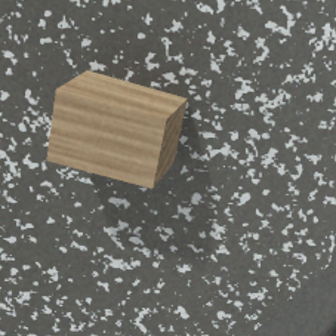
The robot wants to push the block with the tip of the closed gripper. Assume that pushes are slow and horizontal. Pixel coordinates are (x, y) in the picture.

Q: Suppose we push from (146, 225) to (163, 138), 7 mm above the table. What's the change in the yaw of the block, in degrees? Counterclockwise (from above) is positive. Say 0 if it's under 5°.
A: 38
